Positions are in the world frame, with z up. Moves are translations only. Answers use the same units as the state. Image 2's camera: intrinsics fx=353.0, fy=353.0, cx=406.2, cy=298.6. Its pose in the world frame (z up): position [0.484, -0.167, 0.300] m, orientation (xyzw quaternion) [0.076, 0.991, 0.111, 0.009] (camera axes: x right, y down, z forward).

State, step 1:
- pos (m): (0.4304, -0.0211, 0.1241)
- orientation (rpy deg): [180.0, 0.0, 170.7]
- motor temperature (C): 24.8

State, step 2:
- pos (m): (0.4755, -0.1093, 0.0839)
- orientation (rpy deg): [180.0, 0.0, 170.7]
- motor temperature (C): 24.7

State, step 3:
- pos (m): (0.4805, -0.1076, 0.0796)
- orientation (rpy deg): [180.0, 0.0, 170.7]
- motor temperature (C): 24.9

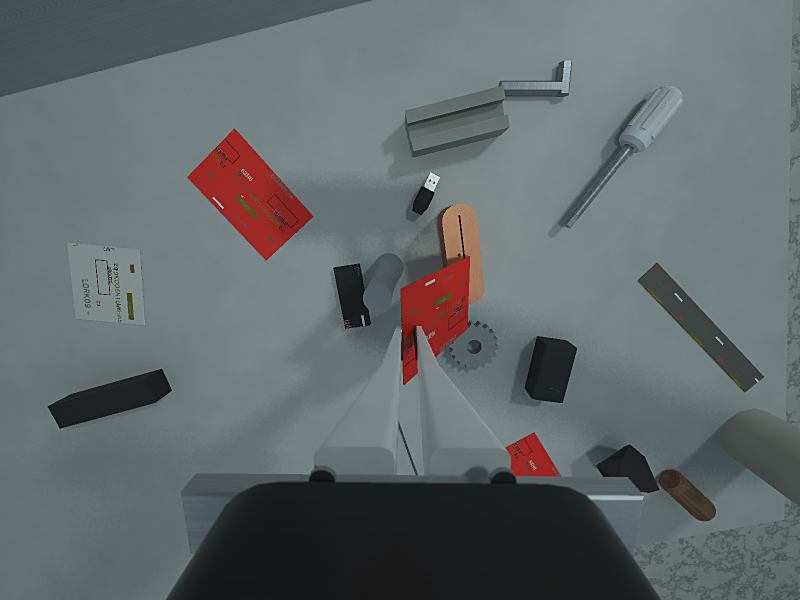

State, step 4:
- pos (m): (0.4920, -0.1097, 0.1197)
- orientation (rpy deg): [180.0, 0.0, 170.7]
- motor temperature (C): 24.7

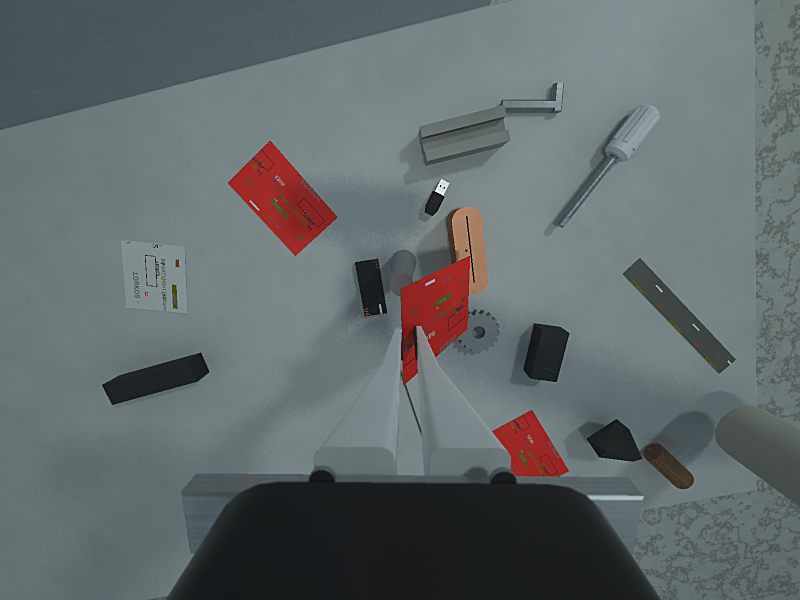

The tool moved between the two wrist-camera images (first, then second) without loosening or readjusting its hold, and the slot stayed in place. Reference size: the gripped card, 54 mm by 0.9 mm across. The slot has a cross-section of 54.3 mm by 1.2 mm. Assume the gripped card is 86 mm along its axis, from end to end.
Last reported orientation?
[180.0, 0.0, 170.7]
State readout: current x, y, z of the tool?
(0.4920, -0.1097, 0.1197)
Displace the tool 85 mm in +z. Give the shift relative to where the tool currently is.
(0.0000, 0.0000, 0.0850)
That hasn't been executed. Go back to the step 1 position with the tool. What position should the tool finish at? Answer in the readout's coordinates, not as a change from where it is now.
(0.4304, -0.0211, 0.1241)
